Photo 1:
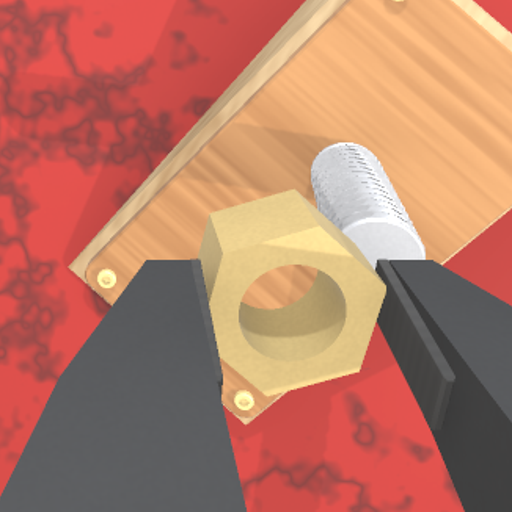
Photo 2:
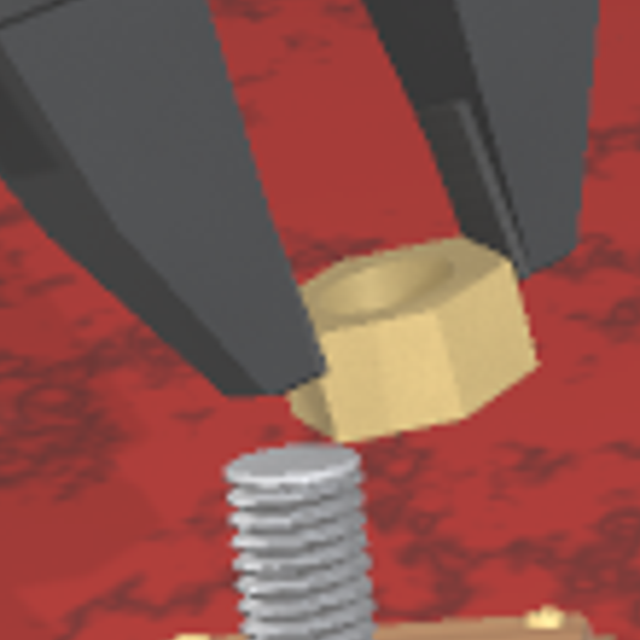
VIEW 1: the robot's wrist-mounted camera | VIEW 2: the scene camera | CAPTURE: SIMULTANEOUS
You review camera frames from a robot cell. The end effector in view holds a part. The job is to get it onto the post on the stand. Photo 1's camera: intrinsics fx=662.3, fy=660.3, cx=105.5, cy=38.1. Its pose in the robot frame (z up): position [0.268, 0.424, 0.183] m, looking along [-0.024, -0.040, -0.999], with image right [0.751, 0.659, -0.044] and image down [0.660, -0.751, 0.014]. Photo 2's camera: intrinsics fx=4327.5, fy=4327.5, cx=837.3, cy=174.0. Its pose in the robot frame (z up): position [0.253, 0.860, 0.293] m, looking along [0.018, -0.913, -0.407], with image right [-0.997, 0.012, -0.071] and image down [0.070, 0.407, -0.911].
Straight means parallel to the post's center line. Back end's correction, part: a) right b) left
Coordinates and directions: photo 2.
a

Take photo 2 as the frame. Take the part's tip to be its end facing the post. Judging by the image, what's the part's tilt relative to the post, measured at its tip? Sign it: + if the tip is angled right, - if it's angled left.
9.7°

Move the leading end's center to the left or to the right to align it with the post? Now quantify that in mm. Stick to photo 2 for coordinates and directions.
14.9 mm left

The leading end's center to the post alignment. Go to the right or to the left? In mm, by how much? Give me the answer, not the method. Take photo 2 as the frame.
14.9 mm left

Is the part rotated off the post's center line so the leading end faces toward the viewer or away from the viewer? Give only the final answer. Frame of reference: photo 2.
away

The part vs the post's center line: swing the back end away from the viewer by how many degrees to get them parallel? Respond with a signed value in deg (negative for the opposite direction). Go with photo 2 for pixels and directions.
+6.5

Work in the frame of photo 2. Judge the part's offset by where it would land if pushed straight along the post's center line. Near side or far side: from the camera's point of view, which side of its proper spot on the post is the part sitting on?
Far side
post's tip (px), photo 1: [377, 260]
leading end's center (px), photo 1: [270, 266]
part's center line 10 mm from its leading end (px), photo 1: [286, 300]
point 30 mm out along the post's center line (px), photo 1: [422, 379]
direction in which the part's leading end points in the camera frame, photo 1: [0.00, -0.19, 0.98]
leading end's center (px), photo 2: [415, 392]
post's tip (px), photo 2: [292, 460]
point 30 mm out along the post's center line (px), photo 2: [267, 202]
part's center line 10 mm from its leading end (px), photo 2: [394, 313]
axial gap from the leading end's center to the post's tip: 4.2 mm
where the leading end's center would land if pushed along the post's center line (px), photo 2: [419, 427]
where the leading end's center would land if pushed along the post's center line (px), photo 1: [269, 254]

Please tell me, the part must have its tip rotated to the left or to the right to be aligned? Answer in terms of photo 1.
To the right.
